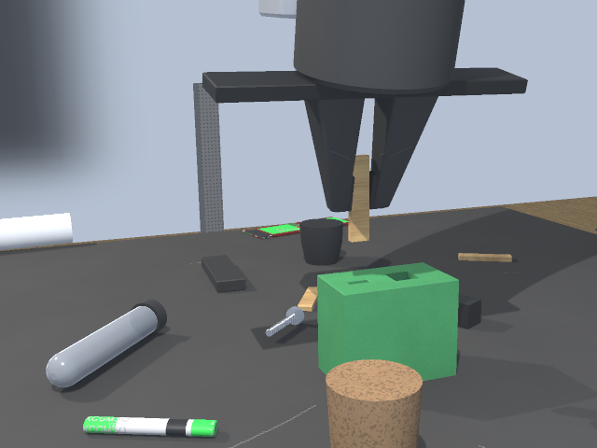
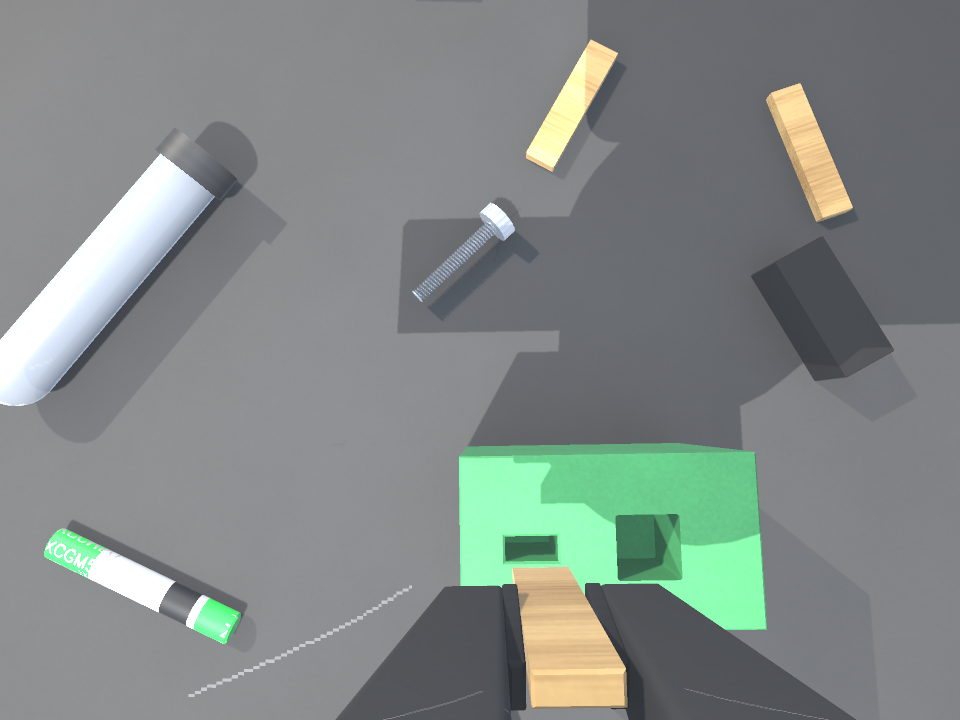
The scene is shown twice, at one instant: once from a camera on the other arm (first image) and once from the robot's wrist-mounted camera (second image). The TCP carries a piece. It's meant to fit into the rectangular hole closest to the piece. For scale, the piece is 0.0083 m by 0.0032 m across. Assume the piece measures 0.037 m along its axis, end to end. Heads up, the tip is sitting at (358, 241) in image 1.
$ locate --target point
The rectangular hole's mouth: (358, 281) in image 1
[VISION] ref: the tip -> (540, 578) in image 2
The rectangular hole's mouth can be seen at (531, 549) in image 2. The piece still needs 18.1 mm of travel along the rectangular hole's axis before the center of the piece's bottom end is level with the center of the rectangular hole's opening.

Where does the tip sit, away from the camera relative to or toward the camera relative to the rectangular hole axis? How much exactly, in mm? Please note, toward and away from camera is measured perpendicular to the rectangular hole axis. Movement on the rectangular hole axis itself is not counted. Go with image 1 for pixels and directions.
toward, 0.4 mm
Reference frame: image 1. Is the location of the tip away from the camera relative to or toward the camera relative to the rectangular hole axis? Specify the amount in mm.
toward, 0.4 mm
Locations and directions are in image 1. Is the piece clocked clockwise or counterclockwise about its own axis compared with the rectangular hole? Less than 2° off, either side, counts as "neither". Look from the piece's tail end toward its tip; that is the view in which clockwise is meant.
neither
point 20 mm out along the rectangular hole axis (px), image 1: (358, 236)
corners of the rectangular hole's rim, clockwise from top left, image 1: (346, 281), (366, 278), (370, 281), (350, 284)
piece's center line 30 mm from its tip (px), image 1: (358, 171)
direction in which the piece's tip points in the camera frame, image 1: [0.02, 0.98, 0.21]
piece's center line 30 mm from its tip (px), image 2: (568, 659)
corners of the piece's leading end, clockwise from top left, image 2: (512, 567), (568, 566), (569, 588), (512, 589)
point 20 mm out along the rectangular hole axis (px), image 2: (541, 578)
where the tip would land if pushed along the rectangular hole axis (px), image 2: (531, 551)
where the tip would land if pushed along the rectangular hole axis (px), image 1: (358, 281)
